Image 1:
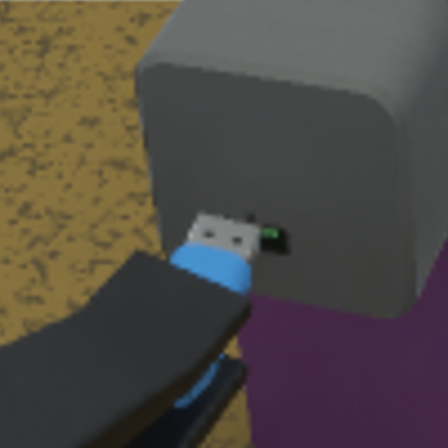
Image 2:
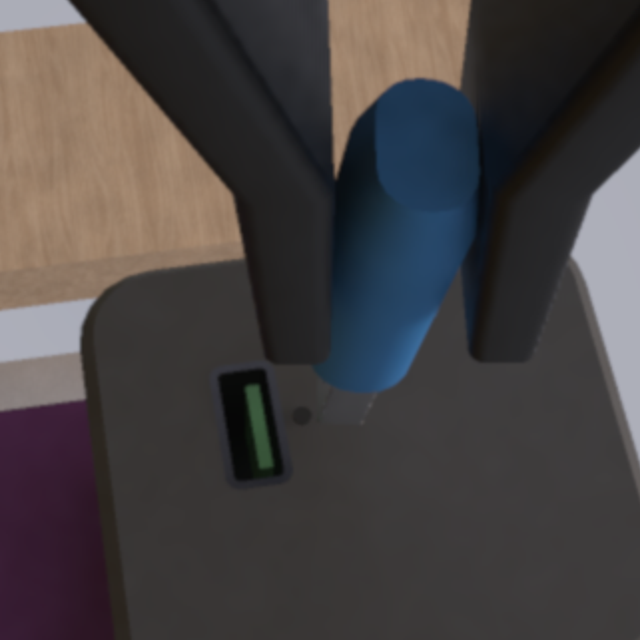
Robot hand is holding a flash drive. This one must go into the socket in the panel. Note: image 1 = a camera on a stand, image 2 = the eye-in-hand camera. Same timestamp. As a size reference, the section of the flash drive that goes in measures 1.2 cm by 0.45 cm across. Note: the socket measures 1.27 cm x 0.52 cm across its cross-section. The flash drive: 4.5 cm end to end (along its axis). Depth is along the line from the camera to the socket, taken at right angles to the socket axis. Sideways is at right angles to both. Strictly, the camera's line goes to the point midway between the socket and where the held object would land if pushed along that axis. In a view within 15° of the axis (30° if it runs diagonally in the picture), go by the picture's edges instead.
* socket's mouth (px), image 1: (253, 236)
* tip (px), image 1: (229, 228)
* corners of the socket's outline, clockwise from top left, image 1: (221, 220), (284, 231), (286, 252), (223, 241)
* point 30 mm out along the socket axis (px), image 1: (192, 342)
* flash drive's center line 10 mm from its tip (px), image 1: (215, 261)
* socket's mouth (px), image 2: (250, 423)
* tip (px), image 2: (338, 368)
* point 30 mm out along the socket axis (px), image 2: (250, 269)
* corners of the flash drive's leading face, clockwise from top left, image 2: (316, 312), (360, 314), (362, 426), (316, 424)
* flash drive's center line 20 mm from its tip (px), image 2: (372, 284)
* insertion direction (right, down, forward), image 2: [-0.04, 0.47, 0.88]
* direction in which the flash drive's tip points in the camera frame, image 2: [-0.13, 0.36, 0.92]
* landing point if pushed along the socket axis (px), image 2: (334, 408)
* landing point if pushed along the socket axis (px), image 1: (246, 199)

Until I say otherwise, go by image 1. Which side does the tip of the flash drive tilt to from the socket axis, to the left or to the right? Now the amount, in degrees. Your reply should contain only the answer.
4° left

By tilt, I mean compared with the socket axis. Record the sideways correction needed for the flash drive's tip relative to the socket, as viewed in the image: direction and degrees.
Right, 4°

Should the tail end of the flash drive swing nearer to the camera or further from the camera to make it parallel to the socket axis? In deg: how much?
7° further

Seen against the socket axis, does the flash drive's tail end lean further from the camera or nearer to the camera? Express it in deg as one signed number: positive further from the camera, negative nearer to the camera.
-7

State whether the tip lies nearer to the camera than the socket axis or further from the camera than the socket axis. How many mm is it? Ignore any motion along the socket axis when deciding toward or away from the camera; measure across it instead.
7.7 mm nearer

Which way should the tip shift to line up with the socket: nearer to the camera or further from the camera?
further

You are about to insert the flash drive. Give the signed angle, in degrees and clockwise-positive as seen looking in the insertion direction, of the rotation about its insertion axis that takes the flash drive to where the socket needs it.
-9°

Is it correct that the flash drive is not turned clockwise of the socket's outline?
No

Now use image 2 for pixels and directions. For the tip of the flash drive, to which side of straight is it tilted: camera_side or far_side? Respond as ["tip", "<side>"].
["tip", "far_side"]

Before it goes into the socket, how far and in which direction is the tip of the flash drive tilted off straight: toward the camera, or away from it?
6° away from the camera

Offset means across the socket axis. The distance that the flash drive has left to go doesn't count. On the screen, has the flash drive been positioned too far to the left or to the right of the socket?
It has been positioned too far to the right.

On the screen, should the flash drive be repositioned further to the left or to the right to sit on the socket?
It should be repositioned further to the left.
